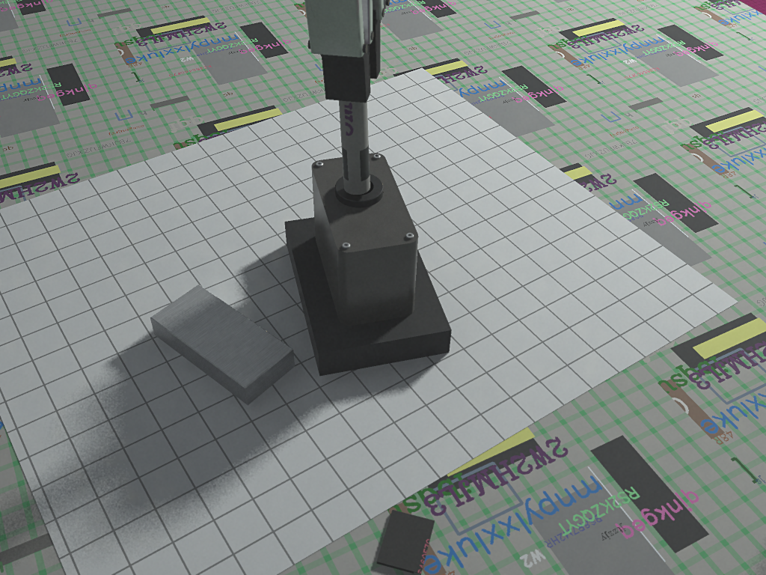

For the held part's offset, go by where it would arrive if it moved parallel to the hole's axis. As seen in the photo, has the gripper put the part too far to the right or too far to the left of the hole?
It has put it too far to the left.

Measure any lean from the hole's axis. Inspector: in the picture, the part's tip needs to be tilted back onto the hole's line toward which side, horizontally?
Left

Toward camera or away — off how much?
5 mm toward the camera.

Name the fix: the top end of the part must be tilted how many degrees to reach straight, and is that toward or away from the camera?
3 degrees toward the camera
